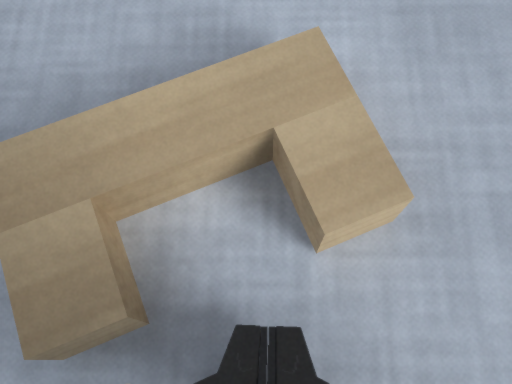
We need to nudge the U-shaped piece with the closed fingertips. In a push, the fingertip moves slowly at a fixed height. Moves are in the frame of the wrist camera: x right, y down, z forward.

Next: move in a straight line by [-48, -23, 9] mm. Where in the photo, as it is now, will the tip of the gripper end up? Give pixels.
[59, 254]

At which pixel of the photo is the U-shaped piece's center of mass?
[188, 173]

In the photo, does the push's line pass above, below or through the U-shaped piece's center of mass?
Below it

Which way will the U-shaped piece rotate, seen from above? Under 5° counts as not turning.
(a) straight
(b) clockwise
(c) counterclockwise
b
